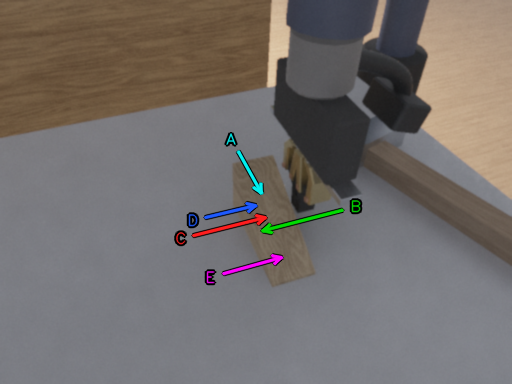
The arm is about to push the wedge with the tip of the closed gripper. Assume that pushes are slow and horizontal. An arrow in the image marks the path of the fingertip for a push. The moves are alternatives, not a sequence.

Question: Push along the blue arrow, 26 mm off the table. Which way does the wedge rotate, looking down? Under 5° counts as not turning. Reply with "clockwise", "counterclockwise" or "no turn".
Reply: no turn

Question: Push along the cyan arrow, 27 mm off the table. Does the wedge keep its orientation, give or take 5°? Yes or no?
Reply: Yes
